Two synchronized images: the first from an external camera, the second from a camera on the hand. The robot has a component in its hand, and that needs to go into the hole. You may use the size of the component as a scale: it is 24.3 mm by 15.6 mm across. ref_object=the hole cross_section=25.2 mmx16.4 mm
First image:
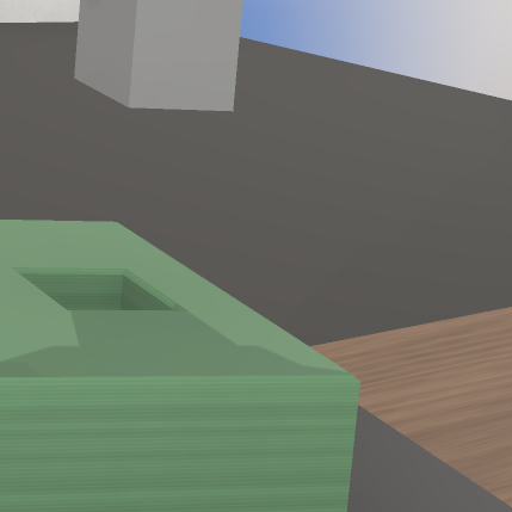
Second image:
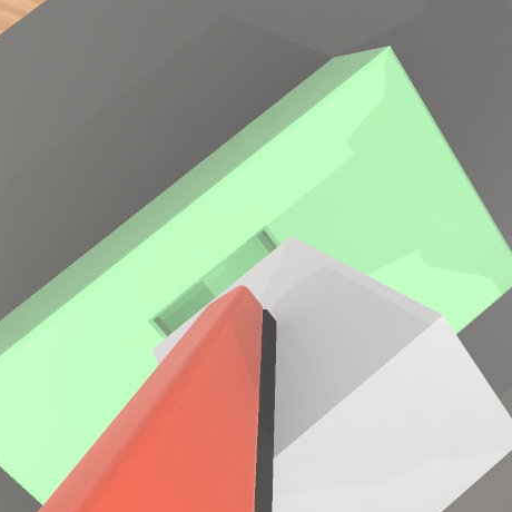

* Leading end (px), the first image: (152, 94)
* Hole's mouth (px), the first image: (97, 288)
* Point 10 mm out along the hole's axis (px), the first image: (103, 221)
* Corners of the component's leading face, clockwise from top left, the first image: (74, 78), (174, 82), (233, 111), (128, 107)
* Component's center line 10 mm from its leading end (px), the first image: (157, 25)
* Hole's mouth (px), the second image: (237, 309)
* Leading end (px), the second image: (255, 333)
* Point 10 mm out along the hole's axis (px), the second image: (251, 324)
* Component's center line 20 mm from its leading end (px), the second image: (301, 383)
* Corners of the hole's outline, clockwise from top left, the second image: (153, 321), (265, 230), (316, 299), (210, 386)
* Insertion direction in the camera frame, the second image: [-0.30, -0.23, 0.93]
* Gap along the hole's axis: 28.7 mm
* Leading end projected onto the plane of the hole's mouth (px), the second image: (213, 287)
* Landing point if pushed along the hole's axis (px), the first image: (135, 287)
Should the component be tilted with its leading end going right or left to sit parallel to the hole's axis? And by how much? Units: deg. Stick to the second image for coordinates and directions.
0.1° right
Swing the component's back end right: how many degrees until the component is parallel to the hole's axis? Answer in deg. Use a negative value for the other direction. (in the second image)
-0.1
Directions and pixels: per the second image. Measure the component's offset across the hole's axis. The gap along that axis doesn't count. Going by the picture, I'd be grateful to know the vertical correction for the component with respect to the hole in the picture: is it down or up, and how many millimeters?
Down, 4.4 mm
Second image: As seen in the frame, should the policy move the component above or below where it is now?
Below
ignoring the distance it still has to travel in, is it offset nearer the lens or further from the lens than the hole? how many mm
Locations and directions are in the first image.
further from the lens, 2.8 mm
